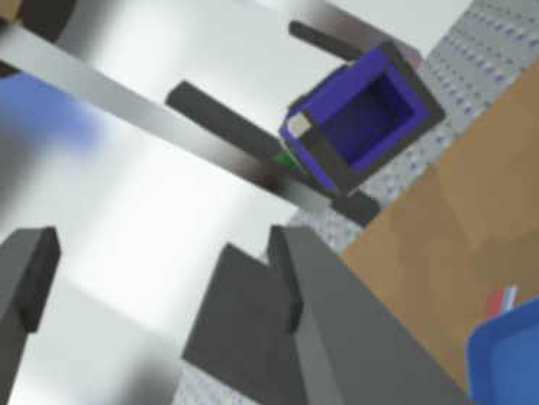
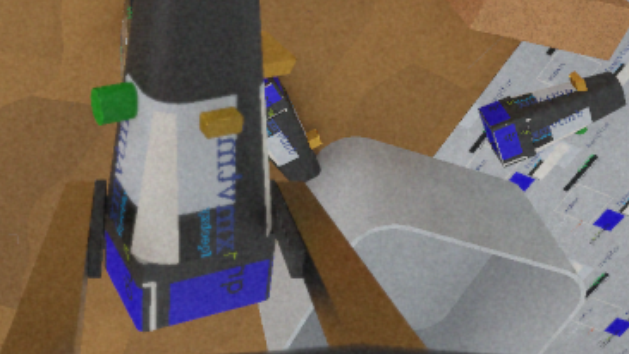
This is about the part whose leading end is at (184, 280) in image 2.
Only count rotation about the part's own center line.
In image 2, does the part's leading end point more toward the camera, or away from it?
Away

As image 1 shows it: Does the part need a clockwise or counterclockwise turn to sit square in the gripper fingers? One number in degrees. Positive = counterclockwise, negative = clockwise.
+20
